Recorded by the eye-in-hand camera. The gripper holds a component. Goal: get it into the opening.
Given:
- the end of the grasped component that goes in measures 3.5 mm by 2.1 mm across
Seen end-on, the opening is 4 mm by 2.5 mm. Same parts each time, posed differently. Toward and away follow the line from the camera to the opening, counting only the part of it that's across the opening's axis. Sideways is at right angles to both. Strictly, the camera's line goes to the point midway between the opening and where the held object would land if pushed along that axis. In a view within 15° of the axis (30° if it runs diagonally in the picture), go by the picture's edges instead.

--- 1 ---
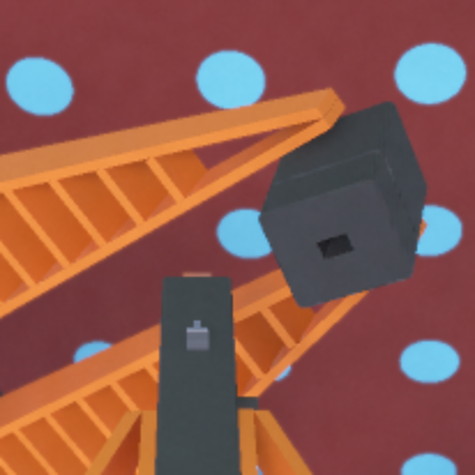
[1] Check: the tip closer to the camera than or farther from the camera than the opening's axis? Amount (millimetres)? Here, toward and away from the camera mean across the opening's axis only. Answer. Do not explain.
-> farther, 11.0 mm
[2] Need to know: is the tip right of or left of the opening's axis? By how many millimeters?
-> left, 15.3 mm

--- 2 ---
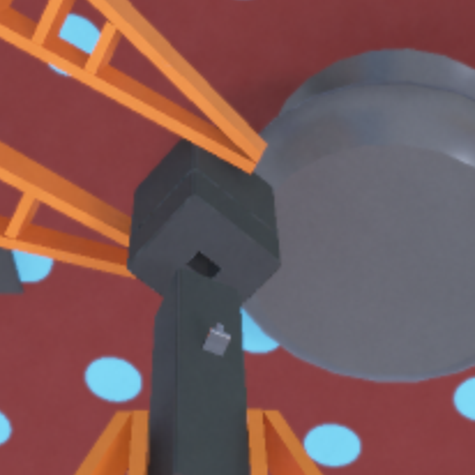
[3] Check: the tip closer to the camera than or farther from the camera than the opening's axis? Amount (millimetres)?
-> closer, 1.1 mm
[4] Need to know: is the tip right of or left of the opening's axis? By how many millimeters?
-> left, 0.9 mm

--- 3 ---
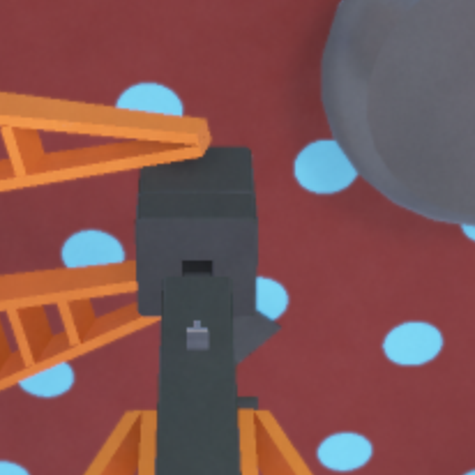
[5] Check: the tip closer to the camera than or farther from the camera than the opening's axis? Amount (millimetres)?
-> 0.0 mm
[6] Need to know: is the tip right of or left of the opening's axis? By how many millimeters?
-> 0.0 mm

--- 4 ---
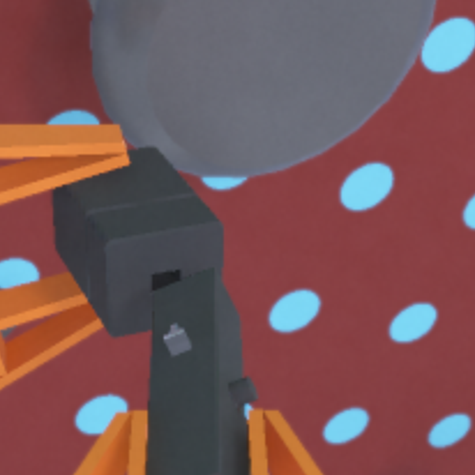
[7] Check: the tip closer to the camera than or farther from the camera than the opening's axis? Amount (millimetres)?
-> farther, 2.2 mm
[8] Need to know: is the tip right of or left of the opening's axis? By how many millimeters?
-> right, 3.2 mm

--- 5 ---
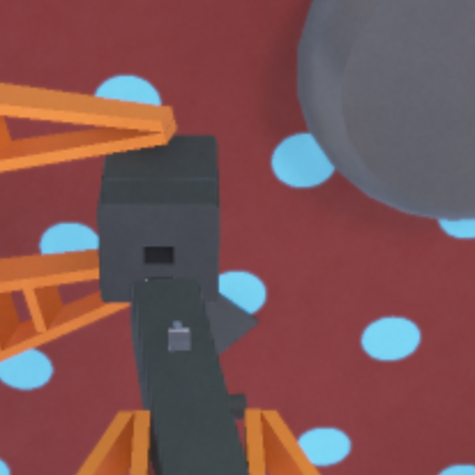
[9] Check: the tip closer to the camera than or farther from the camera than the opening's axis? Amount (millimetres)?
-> farther, 1.6 mm
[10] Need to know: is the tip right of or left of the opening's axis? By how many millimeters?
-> right, 0.2 mm

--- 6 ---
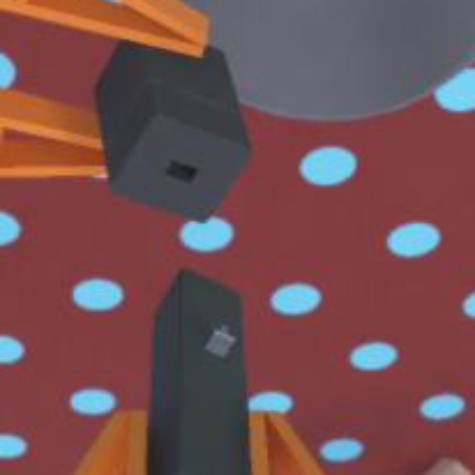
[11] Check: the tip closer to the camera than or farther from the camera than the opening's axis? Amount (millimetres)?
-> farther, 1.3 mm
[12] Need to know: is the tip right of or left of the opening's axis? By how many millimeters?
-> left, 1.1 mm

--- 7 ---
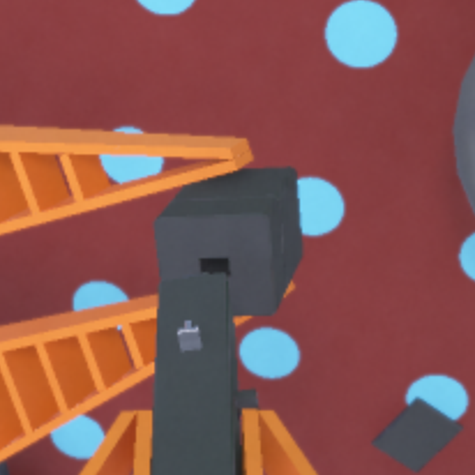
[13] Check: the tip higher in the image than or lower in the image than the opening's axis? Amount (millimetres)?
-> higher, 1.2 mm
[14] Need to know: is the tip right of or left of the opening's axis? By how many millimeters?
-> left, 0.6 mm

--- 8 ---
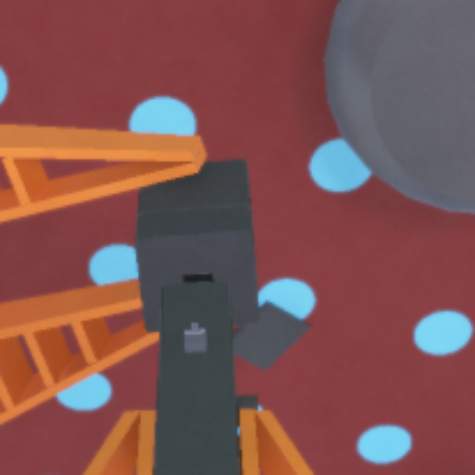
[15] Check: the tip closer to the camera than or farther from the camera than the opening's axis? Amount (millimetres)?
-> closer, 2.8 mm
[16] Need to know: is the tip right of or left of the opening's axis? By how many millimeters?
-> left, 0.1 mm
